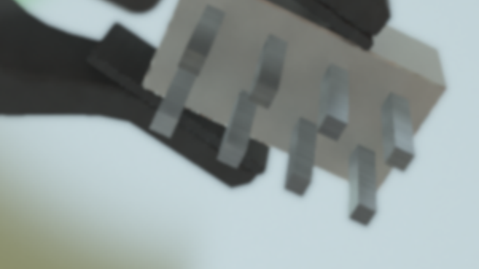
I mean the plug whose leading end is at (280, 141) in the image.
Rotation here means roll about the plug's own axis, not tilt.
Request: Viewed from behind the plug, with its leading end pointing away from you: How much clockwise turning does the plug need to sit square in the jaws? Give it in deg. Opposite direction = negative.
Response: -10

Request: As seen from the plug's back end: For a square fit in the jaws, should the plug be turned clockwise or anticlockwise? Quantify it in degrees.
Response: anticlockwise, 10°

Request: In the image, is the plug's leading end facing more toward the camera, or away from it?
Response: toward

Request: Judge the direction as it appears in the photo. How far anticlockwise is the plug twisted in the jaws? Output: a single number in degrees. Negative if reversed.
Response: 10
